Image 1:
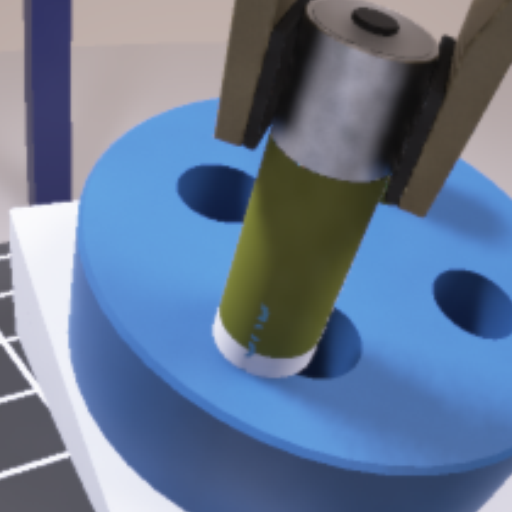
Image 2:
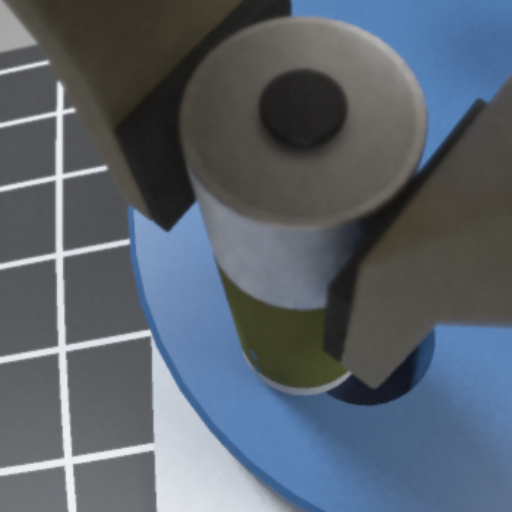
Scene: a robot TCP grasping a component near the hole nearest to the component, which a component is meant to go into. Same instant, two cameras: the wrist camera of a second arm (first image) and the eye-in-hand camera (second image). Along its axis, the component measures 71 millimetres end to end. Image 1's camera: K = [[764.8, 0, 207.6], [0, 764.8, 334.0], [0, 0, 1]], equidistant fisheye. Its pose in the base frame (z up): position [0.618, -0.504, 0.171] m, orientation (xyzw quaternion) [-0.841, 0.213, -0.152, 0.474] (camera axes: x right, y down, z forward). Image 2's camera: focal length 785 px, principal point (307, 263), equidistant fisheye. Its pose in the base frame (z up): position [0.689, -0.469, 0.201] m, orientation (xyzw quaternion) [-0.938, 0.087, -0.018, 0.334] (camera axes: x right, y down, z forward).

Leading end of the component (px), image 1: (263, 338)
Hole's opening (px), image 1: (309, 335)
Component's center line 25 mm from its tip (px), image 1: (296, 247)
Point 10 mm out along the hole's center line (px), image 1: (323, 302)
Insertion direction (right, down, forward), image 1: [-0.19, 0.66, 0.73]
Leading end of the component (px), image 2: (303, 333)
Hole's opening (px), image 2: (366, 336)
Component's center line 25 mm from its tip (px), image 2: (303, 285)
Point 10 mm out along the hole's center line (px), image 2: (370, 320)
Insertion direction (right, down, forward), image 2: [0.00, 0.34, 0.94]
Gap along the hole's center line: 0.2 mm
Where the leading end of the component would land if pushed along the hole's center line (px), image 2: (303, 334)
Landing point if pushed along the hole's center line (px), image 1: (263, 339)

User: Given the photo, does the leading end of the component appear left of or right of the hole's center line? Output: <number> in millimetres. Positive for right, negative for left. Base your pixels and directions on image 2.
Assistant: -10.5

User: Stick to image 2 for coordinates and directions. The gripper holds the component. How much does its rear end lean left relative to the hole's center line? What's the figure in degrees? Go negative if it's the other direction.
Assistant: -0.3

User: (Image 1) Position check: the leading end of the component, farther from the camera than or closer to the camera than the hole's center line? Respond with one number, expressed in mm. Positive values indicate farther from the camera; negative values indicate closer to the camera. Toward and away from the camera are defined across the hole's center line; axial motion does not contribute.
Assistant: -6.0

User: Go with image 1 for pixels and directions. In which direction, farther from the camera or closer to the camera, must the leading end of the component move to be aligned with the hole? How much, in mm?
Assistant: 6.0 mm farther
